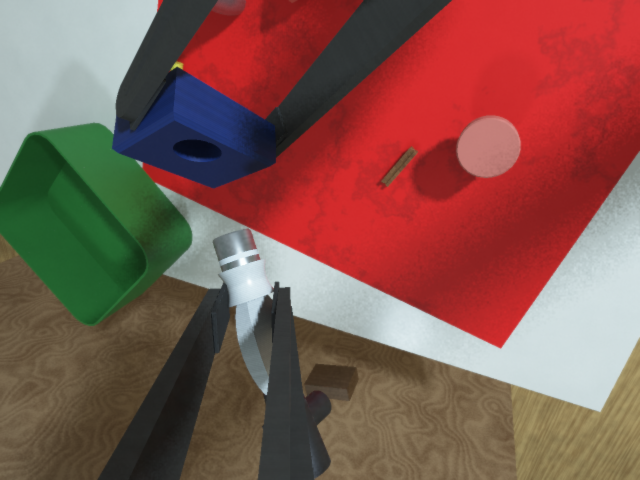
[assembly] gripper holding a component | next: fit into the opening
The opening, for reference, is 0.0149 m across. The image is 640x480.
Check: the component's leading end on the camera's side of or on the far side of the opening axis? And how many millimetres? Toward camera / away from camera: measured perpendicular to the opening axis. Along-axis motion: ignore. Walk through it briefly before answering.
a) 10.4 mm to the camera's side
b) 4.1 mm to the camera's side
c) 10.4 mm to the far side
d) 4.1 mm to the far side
Tip at [231, 234], opening at [197, 151]
Gap along the axis ≈ 24.0 mm
Pushed straight in, it lands at [233, 168]
Its miss has a component of 14.0 px away from the camera
Scale that way ≈ 1.35 px/mm
Offset = 14.0 / 1.35 = 10.4 mm
Answer: c
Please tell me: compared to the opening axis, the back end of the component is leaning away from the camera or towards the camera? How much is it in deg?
8° away
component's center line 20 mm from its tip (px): [250, 292]
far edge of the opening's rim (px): [198, 161]
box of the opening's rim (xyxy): [172, 139, 221, 162]
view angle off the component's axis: 82°
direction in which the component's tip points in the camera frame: [-0.32, -0.94, 0.07]
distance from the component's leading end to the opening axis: 15.7 mm
